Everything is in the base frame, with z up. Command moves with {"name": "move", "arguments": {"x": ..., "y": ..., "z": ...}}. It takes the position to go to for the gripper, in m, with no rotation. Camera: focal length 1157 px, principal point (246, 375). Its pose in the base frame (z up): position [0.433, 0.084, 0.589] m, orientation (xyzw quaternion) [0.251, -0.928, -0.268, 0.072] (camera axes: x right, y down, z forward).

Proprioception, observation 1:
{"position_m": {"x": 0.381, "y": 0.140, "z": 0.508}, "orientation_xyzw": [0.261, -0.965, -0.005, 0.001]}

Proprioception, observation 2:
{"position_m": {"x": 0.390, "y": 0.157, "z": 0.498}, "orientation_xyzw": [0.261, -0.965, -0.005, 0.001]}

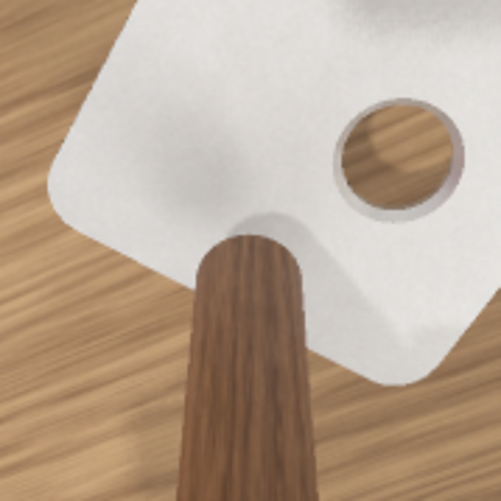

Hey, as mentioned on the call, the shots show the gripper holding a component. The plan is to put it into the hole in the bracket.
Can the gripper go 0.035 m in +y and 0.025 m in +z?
{"name": "move", "arguments": {"x": 0.390, "y": 0.192, "z": 0.523}}
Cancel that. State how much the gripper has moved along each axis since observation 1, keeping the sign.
{"x": 0.009, "y": 0.017, "z": -0.010}
